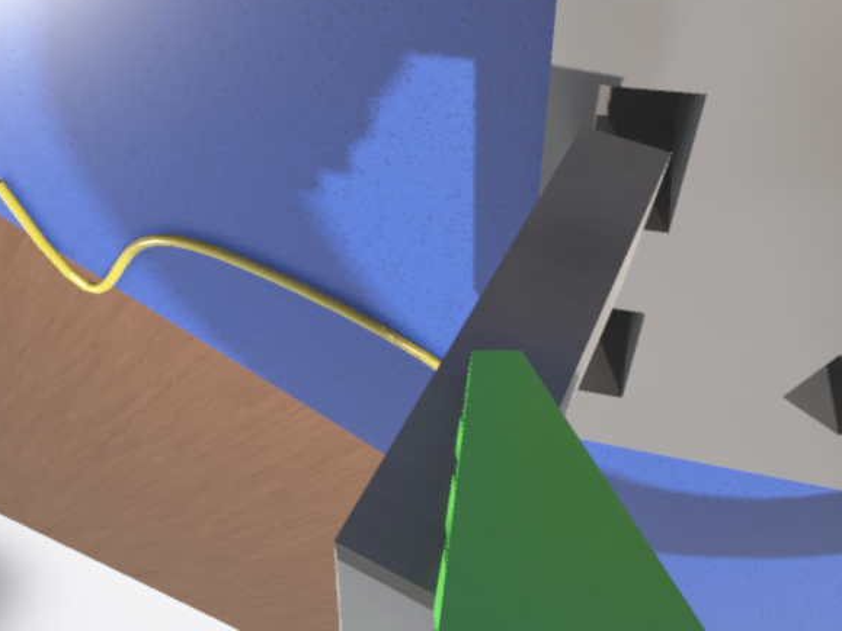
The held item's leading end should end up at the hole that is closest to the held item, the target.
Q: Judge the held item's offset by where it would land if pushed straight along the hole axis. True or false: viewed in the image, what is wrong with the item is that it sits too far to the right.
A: False

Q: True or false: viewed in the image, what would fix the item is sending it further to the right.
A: True

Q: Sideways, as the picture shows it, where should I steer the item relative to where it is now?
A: Further right

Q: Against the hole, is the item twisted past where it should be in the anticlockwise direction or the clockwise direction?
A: clockwise

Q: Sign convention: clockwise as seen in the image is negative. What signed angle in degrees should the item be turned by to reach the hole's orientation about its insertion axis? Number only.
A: 5

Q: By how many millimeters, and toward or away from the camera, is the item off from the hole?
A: 5.4 mm toward the camera.

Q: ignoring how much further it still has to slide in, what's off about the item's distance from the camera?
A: it's too close

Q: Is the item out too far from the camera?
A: No

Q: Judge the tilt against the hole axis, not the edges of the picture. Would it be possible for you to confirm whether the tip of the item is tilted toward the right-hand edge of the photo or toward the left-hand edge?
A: It is tilted toward the right-hand edge.

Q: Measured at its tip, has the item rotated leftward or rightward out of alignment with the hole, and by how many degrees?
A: Rightward, 12°

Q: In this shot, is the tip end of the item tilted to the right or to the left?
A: It's tilted to the right.

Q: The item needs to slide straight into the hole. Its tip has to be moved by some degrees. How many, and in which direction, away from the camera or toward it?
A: 5 degrees, toward the camera.

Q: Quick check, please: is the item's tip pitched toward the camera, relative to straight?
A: No

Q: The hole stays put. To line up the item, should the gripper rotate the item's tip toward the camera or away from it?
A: Rotate the tip 5° toward the camera.
